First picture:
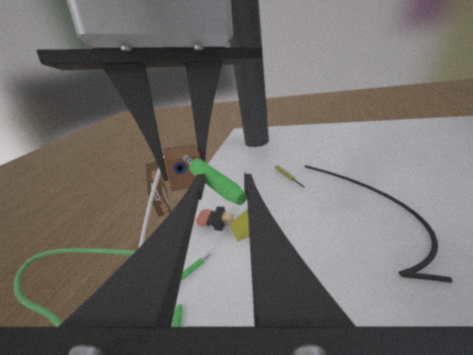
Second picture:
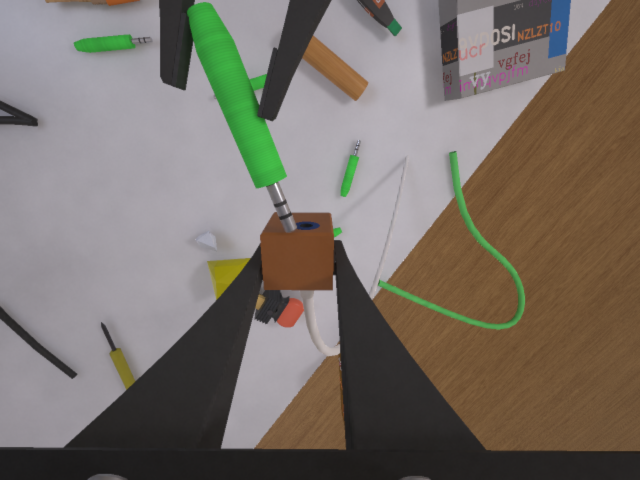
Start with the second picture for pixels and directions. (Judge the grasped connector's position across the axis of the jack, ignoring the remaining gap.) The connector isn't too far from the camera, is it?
No, it isn't.
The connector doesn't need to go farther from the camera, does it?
Yes, it does.
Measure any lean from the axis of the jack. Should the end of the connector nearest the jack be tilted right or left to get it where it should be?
left
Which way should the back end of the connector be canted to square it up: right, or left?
It should be canted right.
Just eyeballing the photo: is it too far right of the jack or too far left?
It's too far left.
